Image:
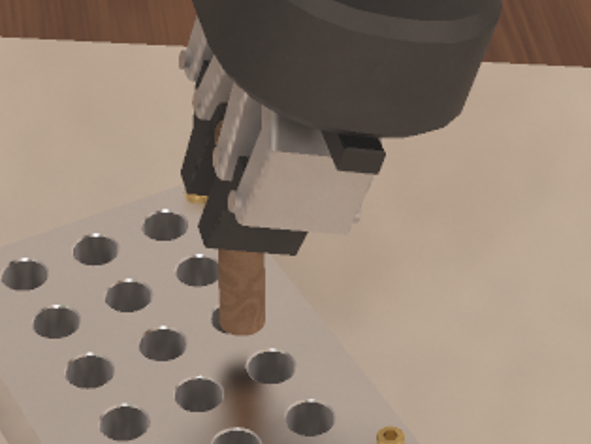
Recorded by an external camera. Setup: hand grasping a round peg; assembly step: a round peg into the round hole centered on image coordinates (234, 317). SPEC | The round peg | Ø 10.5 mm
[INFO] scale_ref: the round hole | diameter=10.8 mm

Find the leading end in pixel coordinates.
(242, 320)
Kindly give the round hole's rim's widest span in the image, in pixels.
46 px
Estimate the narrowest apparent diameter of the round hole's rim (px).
31 px
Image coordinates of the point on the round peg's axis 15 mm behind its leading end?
(241, 270)
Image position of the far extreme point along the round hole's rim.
(233, 301)
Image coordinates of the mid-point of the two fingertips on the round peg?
(237, 213)
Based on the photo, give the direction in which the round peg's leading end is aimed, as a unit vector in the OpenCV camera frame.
[-0.01, 0.86, 0.51]
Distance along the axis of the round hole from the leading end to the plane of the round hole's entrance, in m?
0.0085 m
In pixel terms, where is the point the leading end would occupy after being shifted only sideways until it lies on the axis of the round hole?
(233, 289)
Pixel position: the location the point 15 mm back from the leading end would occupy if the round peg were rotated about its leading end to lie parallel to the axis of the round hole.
(241, 270)
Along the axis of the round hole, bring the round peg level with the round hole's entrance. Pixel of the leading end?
(242, 347)
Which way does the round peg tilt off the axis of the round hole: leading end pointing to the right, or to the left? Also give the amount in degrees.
0°
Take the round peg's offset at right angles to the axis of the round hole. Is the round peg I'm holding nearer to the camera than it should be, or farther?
It's nearer than it should be.
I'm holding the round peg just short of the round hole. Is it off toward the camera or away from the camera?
It's off toward the camera.
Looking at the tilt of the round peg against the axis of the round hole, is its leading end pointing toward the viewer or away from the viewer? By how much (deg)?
0°
